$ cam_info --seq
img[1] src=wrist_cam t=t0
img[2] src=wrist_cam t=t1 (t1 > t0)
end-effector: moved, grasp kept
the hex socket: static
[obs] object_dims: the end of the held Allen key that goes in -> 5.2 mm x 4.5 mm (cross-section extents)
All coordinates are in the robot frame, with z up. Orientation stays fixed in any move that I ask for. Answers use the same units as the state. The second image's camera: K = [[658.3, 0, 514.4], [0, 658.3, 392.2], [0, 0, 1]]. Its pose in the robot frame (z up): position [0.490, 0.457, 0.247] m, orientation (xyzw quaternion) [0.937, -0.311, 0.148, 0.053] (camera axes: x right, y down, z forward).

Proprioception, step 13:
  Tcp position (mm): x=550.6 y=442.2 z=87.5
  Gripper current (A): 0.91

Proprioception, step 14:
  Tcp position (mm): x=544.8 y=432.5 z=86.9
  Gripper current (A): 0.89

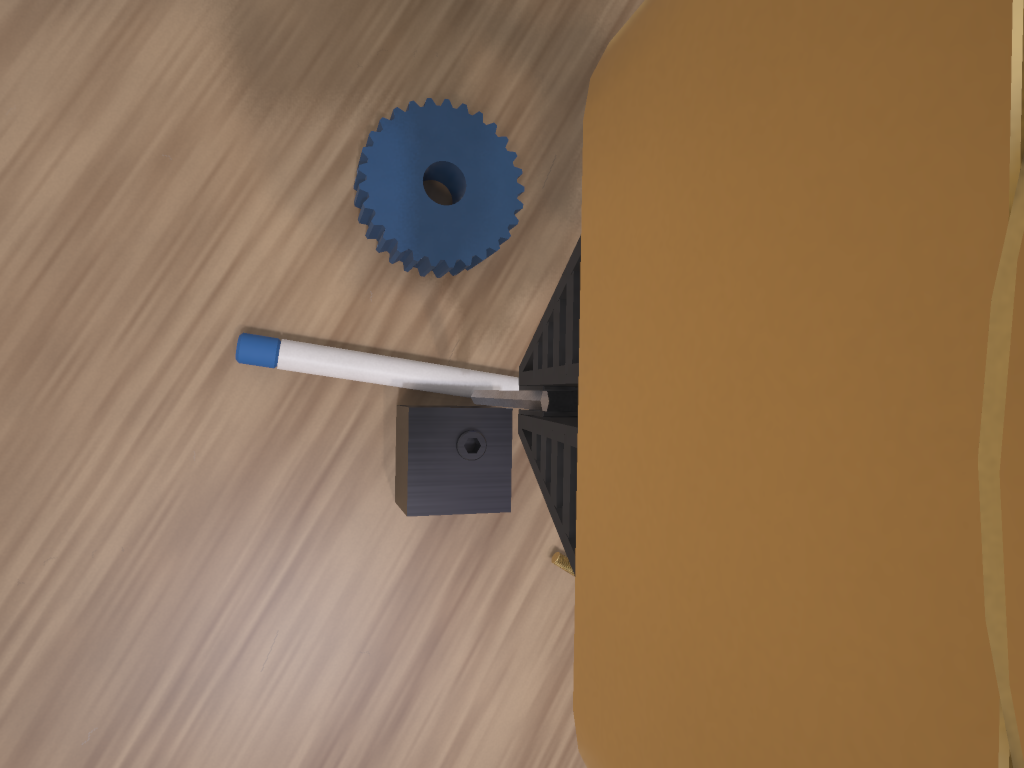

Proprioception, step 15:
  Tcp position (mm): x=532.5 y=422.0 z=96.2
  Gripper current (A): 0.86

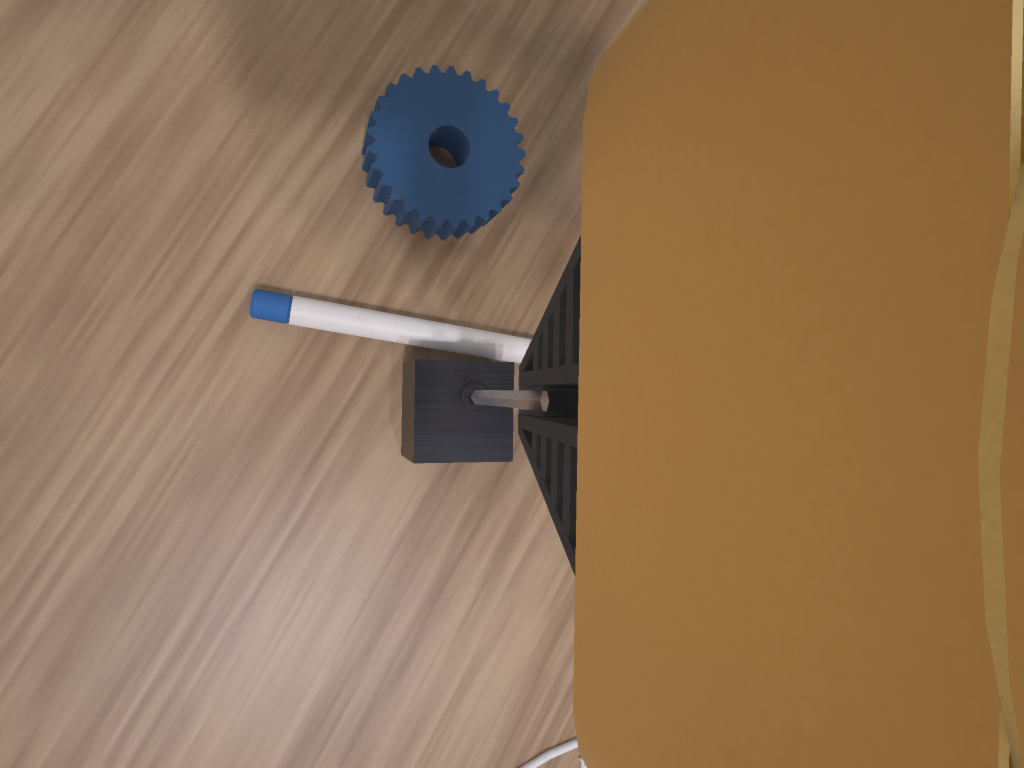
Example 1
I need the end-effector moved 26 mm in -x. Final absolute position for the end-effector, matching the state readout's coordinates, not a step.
x=506.5 y=422.0 z=96.2
